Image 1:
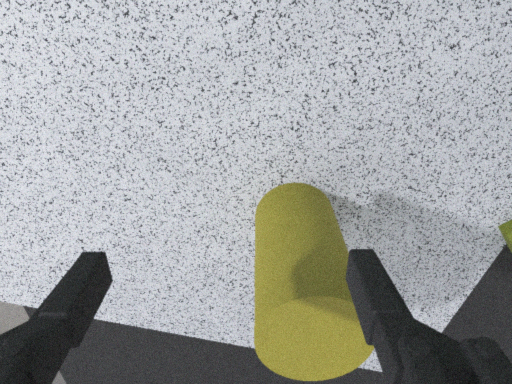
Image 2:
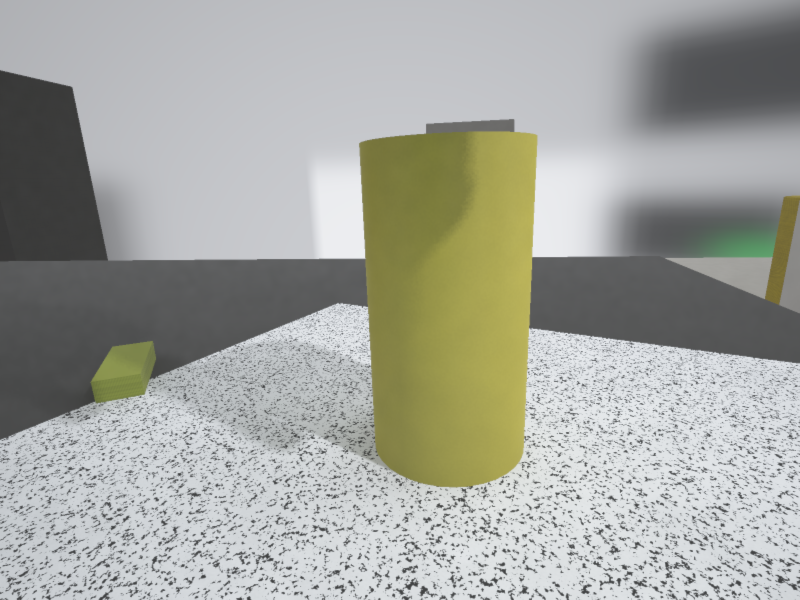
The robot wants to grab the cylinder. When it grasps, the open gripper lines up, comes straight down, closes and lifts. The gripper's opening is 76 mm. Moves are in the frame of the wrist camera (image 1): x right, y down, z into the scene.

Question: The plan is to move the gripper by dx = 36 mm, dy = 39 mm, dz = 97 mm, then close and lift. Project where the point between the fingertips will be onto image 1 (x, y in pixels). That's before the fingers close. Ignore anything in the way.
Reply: [302, 297]

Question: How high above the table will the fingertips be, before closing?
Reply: 86 mm

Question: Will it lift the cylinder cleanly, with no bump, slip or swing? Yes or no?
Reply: Yes

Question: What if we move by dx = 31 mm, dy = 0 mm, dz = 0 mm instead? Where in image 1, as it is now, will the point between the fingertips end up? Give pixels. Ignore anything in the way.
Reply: [325, 265]

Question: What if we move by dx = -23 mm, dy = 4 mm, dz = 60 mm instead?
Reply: [191, 248]

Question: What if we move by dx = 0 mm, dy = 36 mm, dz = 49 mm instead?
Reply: [236, 323]

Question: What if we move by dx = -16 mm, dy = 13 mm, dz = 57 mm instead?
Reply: [204, 268]
